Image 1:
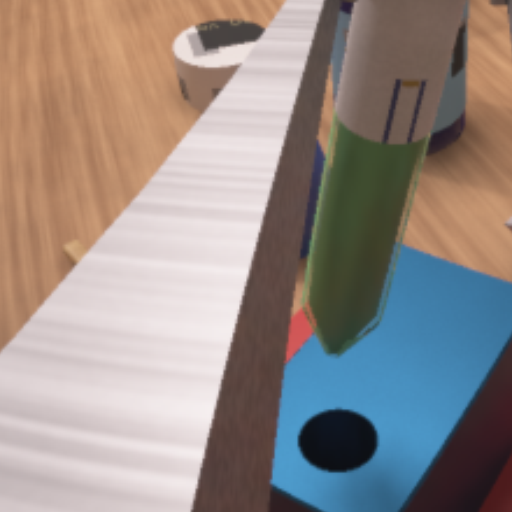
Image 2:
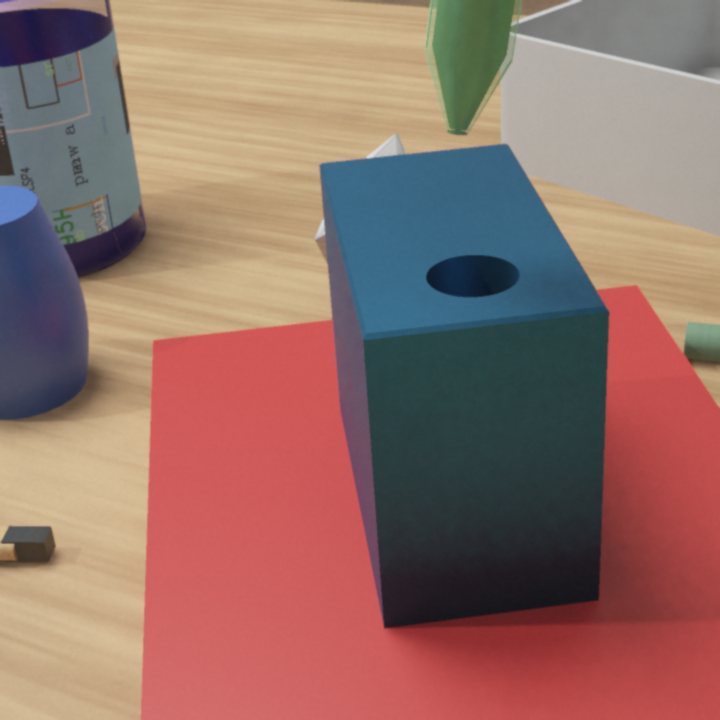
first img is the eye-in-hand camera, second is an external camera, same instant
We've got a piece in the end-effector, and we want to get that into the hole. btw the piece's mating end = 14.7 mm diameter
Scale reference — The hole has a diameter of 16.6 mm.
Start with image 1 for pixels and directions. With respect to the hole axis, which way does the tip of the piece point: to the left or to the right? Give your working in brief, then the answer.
Tip at (333, 350)
50 mm back along its center line: (376, 148)
If it were straight, that would be at (308, 140)
The difference has a component of 66.3 px to the right
At about 6.55 px/mm, that's 66.3 / 6.55 = 10.1 mm
Its top leans asin(10.1 / 50) = 12° that way, so its tip points to the left
Final answer: Left
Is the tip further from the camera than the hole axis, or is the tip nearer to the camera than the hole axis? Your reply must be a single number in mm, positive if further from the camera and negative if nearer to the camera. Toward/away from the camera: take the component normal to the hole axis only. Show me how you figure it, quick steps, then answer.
Image 1: tip at (333, 350), hole at (338, 440)
Image 2: tip at (457, 132), hole at (472, 275)
Let g be the gap along the axis, d the offset away from image 1's camera, and s the offset to the right in image 1
s ≈ 1.8 mm
In image 1 it looks 17.4 mm out along the axis: 0.55 g + 0.83 d - 0.01 s = 17.4
In image 2 it looks 24.3 mm out along the axis: 0.89 g + 0.29 d + 0.35 s = 24.3
Solving: g = 25.2 mm, d = 4.3 mm
Final answer: 4.3
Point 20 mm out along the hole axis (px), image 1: (328, 384)
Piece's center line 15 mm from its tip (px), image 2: (470, 44)
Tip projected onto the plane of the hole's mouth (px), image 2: (461, 265)
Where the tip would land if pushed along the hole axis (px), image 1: (344, 423)
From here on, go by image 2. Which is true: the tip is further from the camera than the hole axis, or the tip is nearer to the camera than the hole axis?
Further
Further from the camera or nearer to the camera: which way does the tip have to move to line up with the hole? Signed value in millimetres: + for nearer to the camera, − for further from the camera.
4.1
